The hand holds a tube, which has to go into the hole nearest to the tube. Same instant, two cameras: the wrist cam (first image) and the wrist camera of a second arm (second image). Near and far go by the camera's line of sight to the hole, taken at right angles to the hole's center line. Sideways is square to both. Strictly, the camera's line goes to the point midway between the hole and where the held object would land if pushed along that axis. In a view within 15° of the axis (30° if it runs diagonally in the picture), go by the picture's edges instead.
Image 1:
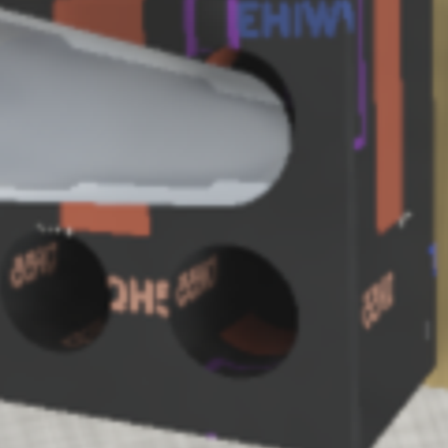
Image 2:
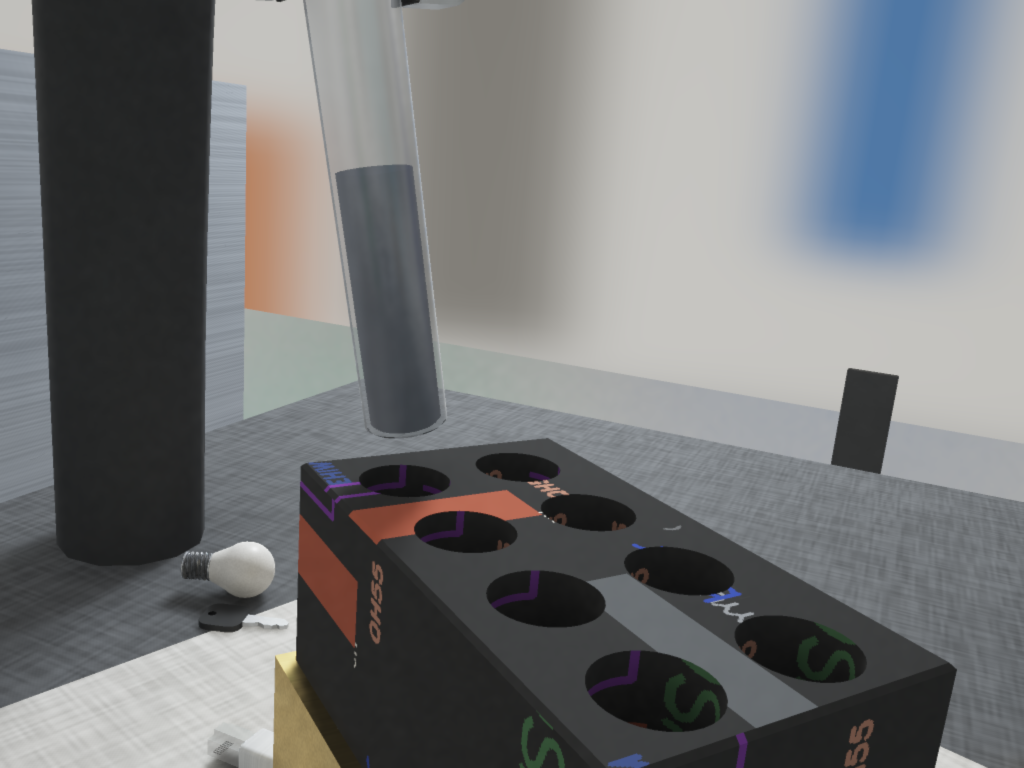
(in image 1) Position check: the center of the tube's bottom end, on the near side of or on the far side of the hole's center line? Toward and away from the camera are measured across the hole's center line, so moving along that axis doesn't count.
Near side
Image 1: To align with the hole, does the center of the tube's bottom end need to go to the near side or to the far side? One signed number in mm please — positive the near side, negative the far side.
-4.4
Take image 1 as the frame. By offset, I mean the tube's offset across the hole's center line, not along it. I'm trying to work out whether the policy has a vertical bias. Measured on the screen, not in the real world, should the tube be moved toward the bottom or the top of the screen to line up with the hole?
Top
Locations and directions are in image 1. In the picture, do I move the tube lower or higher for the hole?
Move it higher in the picture.
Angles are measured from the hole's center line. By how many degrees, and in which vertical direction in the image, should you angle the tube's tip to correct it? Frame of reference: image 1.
10° up
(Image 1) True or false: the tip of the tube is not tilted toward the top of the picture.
True
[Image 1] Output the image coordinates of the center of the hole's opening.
(225,115)
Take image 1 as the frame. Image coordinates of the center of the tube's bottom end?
(224,138)
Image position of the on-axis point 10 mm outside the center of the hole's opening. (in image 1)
(207,122)
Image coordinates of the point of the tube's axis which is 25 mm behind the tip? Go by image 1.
(171,130)
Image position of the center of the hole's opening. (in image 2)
(405,480)
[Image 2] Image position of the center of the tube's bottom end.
(406,423)
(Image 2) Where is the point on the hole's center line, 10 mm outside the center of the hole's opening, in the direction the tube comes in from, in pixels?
(406,448)
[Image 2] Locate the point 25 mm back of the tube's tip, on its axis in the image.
(396,344)
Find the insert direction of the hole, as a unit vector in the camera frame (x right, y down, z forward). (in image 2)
[-0.08, 0.97, 0.24]
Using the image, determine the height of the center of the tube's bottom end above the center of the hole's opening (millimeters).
15.8
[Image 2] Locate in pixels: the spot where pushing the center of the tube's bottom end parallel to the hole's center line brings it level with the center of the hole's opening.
(403,473)
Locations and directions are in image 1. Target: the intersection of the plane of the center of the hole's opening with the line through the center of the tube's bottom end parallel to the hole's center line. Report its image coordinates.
(253,126)
